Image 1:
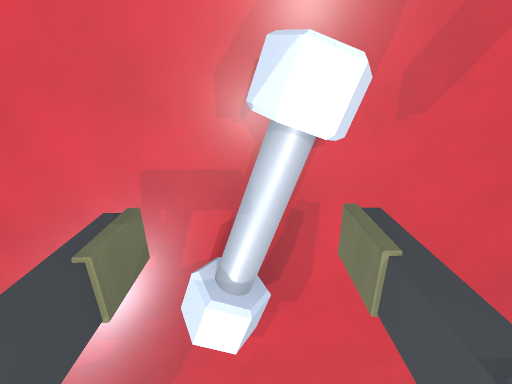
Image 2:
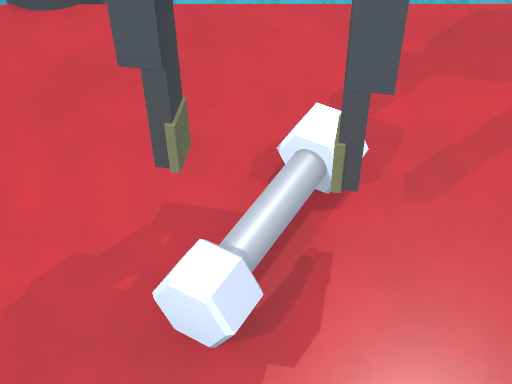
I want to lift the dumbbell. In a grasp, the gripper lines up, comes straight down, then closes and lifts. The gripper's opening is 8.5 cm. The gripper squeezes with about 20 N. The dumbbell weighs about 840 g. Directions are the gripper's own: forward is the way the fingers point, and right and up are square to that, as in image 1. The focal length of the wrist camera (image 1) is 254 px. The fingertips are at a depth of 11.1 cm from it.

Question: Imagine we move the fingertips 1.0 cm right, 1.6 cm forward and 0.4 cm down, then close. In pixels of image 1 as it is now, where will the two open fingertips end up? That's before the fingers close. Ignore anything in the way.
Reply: (180, 223) and (349, 220)

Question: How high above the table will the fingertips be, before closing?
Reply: 3.7 cm

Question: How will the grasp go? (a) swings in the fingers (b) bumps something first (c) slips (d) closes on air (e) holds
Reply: d

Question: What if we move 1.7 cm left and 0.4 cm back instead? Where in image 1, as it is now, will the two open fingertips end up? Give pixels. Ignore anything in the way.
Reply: (100, 240) and (302, 235)

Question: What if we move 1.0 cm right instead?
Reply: (167, 233) and (362, 229)
